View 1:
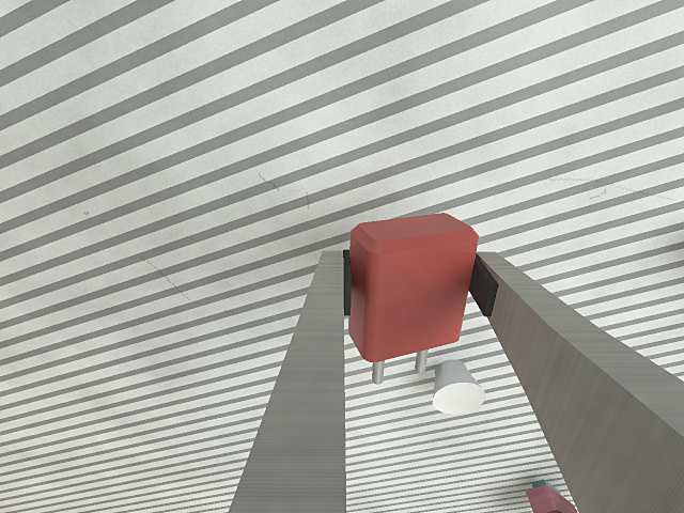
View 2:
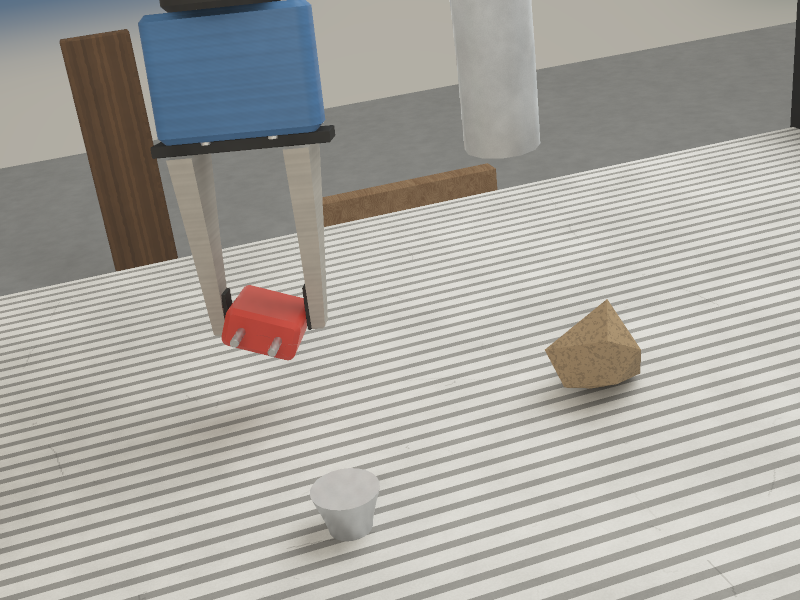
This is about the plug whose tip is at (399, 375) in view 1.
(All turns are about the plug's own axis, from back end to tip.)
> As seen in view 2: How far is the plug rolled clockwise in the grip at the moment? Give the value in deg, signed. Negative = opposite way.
19.4
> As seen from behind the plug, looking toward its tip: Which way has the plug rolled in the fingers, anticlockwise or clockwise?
Anticlockwise
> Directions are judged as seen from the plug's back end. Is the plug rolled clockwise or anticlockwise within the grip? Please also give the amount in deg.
19.4 deg anticlockwise
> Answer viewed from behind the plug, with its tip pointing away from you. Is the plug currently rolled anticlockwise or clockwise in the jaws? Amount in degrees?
19.4 deg anticlockwise
